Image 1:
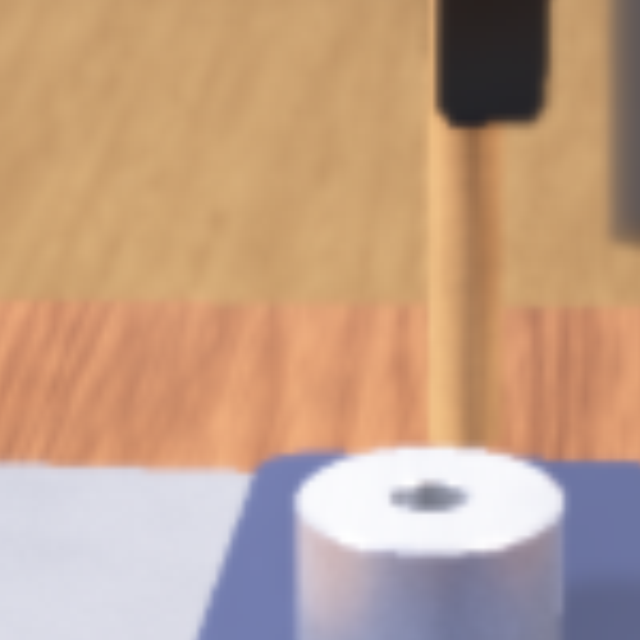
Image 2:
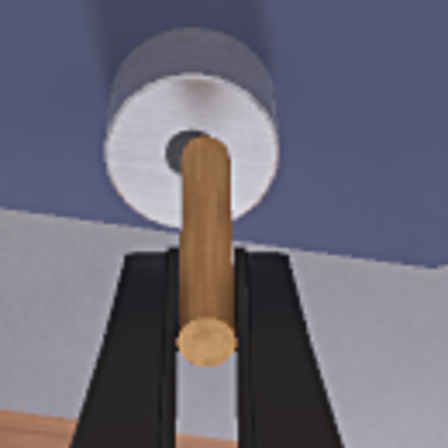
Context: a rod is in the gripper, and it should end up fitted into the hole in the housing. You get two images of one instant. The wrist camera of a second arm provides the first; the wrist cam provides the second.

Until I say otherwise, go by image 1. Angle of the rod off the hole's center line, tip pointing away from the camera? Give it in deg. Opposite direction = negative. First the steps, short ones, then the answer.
If it were straight, the rod would be seen about 68° from end-on
It's seen about 68° from end-on
Its rear end leans 68 - 68 = 0°
Answer: 0

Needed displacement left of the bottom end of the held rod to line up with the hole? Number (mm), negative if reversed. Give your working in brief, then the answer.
Tip at [465, 436], hole at [429, 495]
Gap along the axis ≈ 5.2 mm
Pushed straight in, it lands at [464, 502]
Its miss has a component of 35.1 px right
Scale that way ≈ 13.99 px/mm
Offset = 35.1 / 13.99 = 2.5 mm
Answer: 2.5

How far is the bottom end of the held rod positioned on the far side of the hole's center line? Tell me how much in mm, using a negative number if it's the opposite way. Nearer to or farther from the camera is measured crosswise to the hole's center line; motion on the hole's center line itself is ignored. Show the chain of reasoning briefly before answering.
Image 1: tip at [465, 436], hole at [429, 495]
Image 2: tip at [205, 158], hole at [191, 154]
Let g be the gap along the axis, d the offset away from image 1's camera, and s the offset to the right in image 1
s ≈ 2.5 mm
In image 1 it looks 4.2 mm out along the axis: 0.92 g + 0.39 d = 4.2
In image 2 it looks 1.5 mm across the axis (right is positive): -1.0 d + 0.05 s = 1.5
Solving: g = 5.1 mm, d = -1.4 mm
Answer: -1.4
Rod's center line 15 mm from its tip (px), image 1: [465, 238]
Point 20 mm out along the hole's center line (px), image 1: [431, 234]
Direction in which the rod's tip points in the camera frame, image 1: [0.07, 0.91, 0.42]
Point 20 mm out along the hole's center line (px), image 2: [190, 251]
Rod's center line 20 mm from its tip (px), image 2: [206, 260]
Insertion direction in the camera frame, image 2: [0.00, -0.34, 0.94]
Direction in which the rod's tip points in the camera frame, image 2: [0.00, -0.35, 0.94]
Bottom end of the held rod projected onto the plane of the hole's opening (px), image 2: [205, 135]

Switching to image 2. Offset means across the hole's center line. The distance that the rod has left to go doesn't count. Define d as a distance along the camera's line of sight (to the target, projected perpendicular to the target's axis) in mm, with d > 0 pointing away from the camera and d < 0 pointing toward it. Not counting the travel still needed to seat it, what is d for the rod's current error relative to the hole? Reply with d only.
-2.4

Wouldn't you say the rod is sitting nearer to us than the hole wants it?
Yes
